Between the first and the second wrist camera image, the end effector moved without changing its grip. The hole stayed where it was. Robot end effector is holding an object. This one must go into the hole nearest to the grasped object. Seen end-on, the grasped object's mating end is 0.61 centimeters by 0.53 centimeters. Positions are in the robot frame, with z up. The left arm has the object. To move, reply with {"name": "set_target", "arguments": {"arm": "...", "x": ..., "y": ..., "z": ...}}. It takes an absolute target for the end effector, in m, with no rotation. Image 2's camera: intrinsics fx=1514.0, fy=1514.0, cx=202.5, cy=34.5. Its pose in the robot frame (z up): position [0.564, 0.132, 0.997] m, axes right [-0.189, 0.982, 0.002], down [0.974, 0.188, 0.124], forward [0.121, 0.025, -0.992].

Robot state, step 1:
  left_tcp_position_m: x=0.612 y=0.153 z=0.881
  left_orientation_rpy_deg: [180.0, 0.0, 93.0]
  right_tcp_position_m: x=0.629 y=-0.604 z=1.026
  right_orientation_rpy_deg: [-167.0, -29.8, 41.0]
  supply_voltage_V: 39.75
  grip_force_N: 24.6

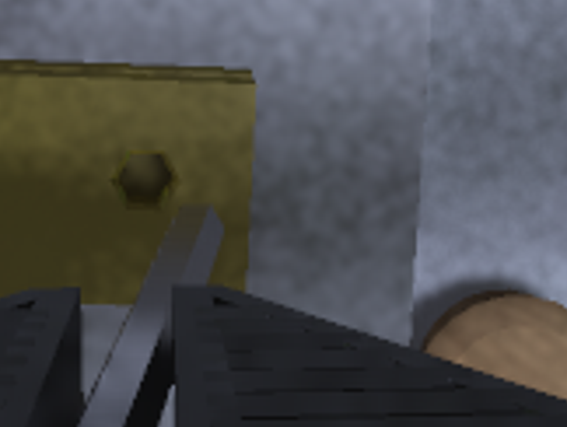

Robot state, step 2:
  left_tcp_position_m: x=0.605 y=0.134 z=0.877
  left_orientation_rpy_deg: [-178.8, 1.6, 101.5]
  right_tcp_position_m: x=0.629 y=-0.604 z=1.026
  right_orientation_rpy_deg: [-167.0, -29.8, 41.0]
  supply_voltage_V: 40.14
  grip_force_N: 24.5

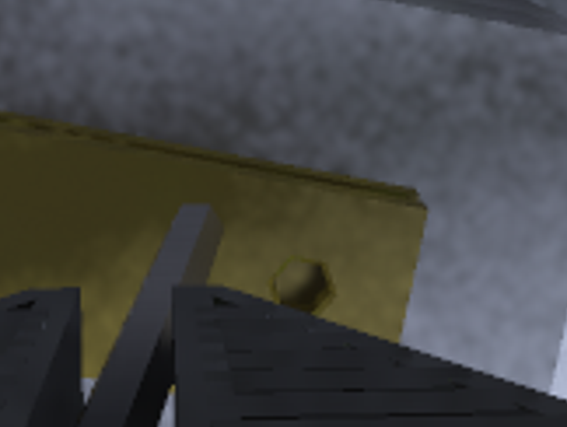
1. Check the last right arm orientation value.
[-167.0, -29.8, 41.0]
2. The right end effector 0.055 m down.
{"name": "set_target", "arguments": {"arm": "right", "x": 0.629, "y": -0.604, "z": 0.971}}
